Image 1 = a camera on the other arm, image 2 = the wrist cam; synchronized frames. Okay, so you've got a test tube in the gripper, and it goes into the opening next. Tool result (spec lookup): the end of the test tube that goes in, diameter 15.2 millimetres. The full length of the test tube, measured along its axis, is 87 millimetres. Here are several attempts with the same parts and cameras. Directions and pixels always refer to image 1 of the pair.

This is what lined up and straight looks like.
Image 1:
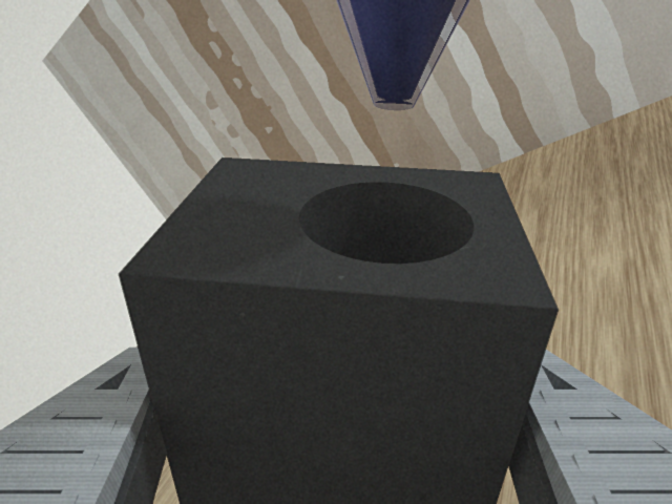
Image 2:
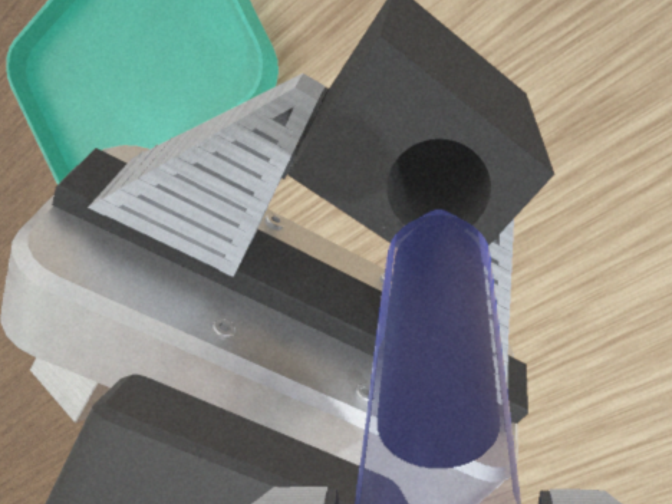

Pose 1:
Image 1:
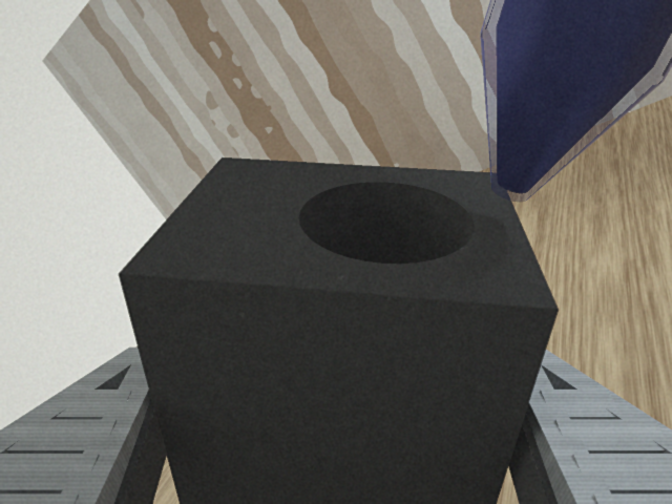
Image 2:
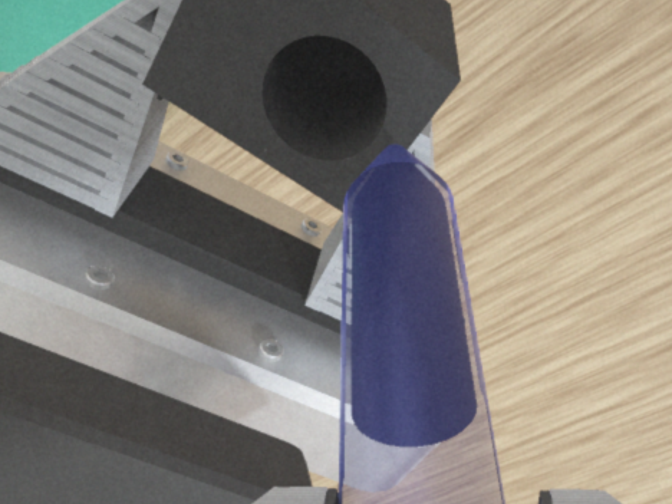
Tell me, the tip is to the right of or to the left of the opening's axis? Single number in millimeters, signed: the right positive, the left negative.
12
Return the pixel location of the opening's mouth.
[385, 216]
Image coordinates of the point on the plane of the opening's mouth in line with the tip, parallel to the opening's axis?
[503, 221]

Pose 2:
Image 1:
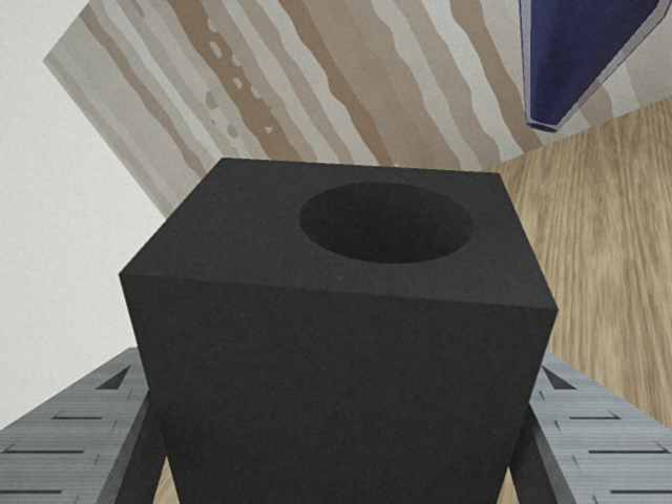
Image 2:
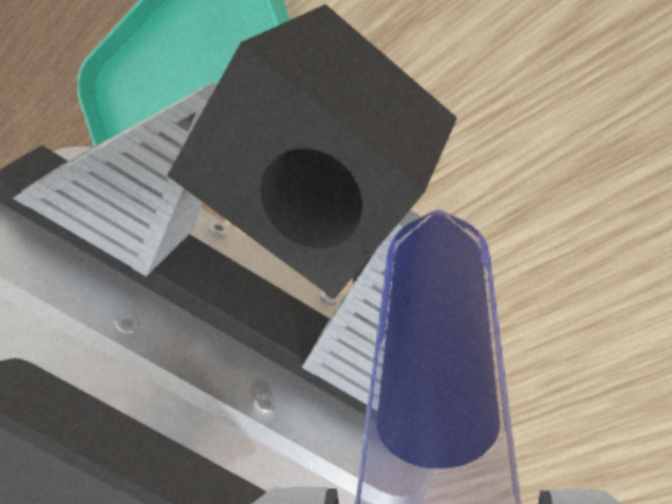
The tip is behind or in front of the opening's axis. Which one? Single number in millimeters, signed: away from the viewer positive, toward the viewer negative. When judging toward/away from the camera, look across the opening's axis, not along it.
18
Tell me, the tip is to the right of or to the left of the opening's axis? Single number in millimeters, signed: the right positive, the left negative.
15
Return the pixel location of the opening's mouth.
[385, 216]
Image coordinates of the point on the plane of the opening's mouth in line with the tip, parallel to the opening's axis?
[530, 173]

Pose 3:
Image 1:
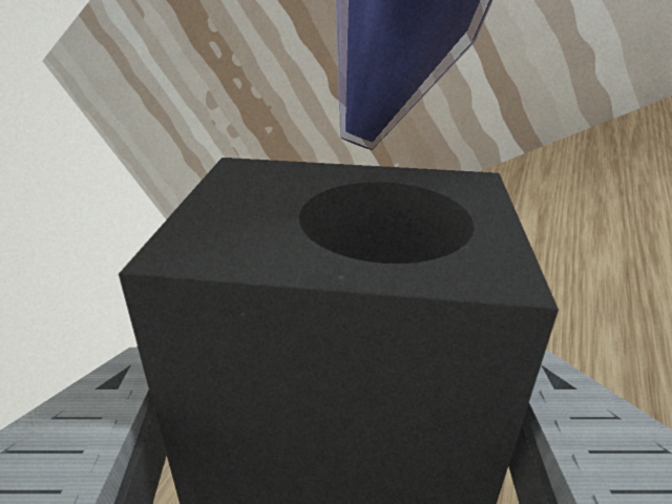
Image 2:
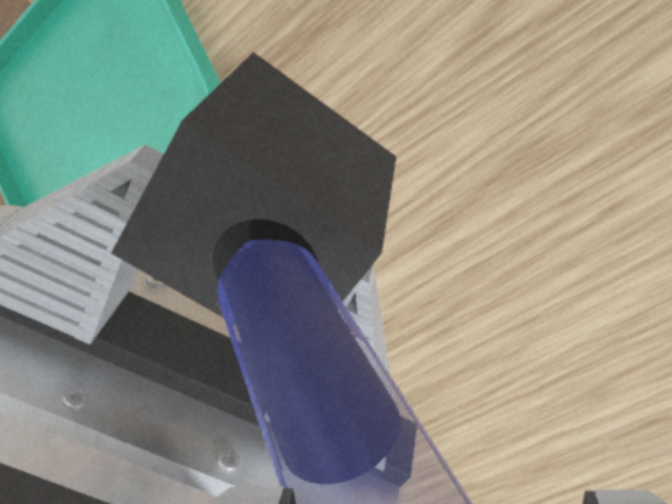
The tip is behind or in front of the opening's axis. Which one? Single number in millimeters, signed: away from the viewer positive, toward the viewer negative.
5
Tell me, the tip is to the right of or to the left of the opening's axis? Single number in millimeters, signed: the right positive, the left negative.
-4
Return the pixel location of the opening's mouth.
[385, 216]
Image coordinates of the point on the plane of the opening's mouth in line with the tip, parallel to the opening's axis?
[354, 194]

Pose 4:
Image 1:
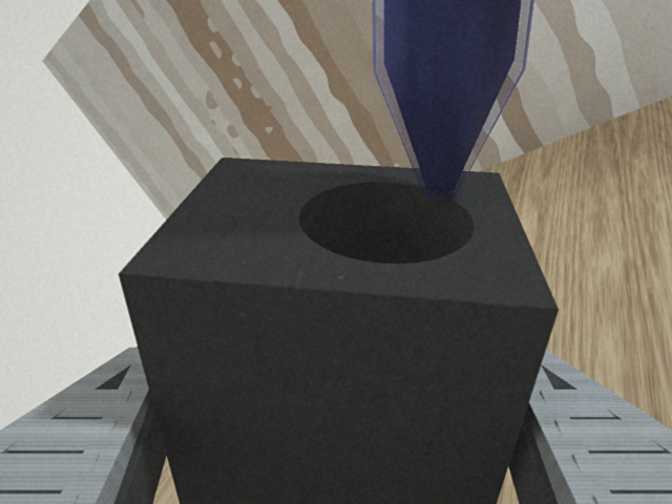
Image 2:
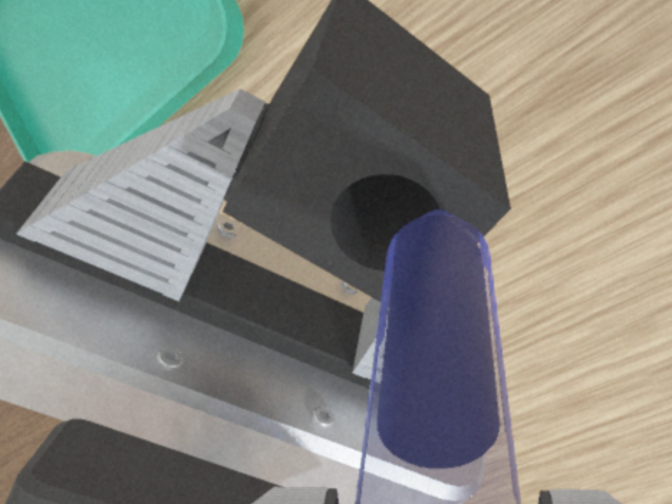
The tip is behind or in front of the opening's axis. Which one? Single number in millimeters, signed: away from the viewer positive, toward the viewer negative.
6
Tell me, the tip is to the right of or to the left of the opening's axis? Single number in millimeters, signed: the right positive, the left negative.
6
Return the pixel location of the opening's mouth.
[385, 216]
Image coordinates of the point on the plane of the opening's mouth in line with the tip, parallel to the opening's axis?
[439, 196]

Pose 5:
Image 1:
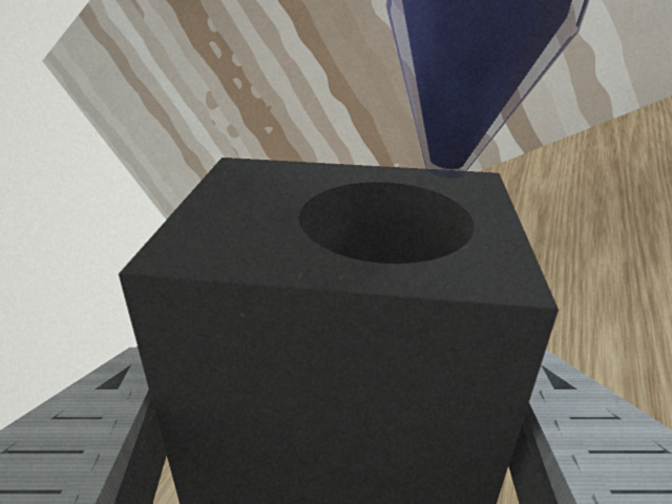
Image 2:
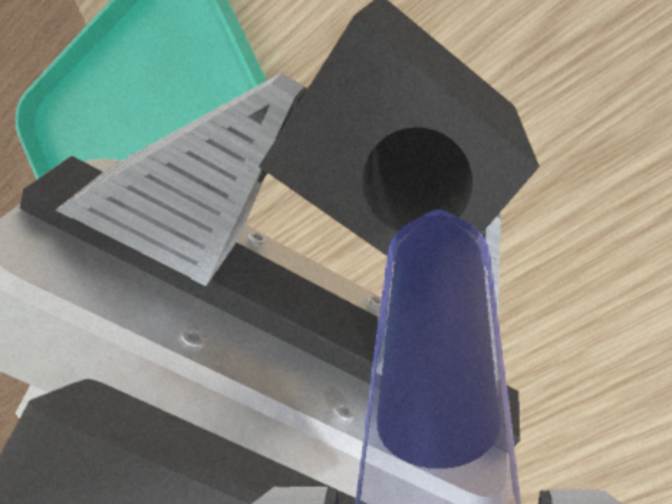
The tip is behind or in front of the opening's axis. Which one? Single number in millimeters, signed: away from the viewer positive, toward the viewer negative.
-1
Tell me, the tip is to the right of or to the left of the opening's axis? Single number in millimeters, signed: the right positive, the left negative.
5
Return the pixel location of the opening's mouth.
[385, 216]
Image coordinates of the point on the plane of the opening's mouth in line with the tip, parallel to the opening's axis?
[437, 224]
